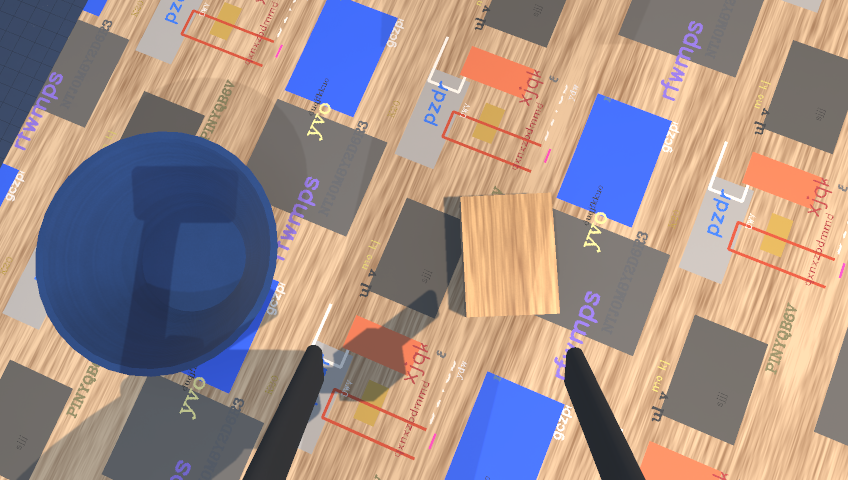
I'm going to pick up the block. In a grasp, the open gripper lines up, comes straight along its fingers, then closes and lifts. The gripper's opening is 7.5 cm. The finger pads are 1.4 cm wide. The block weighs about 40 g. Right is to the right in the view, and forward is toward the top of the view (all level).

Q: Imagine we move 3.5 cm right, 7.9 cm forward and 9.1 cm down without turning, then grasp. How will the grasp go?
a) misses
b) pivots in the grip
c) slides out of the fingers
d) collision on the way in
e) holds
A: a

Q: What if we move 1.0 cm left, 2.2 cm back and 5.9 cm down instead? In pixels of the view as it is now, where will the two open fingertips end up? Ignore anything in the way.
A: [330, 403] and [510, 405]

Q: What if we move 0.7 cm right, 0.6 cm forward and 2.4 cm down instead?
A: [359, 339] and [569, 340]

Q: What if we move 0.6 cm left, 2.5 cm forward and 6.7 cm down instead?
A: [344, 290] and [513, 291]

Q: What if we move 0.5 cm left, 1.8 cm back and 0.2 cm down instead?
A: [310, 419] and [549, 422]

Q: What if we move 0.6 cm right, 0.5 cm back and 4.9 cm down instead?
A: [364, 364] and [551, 366]

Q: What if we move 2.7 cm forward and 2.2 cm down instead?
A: [338, 282] and [547, 283]

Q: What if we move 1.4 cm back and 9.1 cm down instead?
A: [364, 376] and [522, 378]

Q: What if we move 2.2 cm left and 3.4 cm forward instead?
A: [259, 256] and [490, 257]
